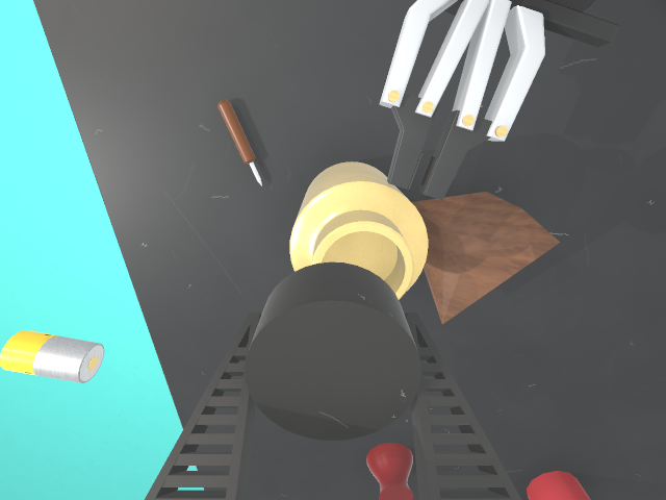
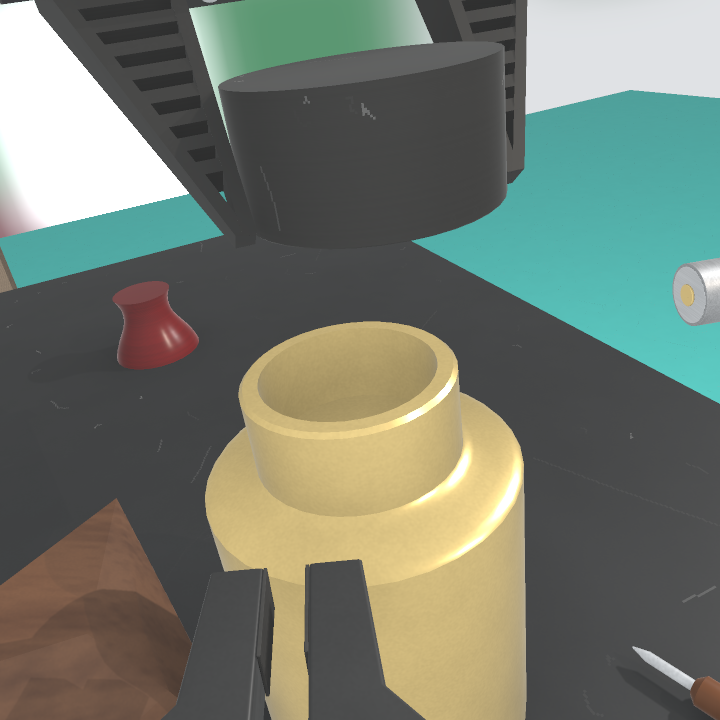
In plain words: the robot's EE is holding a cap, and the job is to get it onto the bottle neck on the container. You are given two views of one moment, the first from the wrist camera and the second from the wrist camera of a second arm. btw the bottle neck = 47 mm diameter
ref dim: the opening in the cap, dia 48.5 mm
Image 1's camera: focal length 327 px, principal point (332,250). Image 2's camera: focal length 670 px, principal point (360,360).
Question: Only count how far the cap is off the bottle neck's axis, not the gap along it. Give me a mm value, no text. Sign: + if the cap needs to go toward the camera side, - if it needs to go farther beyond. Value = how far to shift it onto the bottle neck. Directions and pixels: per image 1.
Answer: 6.4
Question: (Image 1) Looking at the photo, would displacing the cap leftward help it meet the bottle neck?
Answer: No
